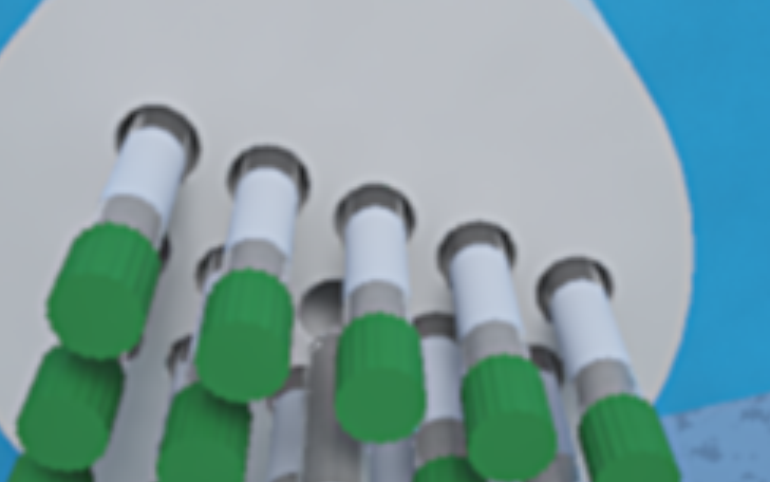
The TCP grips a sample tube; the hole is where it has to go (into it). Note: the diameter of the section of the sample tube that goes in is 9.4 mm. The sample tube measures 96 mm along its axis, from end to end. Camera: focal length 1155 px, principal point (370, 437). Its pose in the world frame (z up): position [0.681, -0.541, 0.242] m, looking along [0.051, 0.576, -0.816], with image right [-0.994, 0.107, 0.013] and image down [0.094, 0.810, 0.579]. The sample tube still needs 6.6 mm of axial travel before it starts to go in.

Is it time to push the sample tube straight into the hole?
Yes. It's lined up and straight, so slide it straight in.
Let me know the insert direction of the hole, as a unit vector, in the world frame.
[0.00, 0.00, -1.00]
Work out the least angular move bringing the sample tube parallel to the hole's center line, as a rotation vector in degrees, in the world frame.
[0, 0, 0]
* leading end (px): (335, 331)
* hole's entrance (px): (336, 314)
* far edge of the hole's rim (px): (335, 347)
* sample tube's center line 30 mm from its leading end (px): (333, 437)
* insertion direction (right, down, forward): [-0.01, -0.58, 0.82]
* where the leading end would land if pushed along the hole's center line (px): (336, 311)
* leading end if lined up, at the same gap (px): (335, 334)
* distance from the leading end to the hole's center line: 0.5 mm
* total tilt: 0°
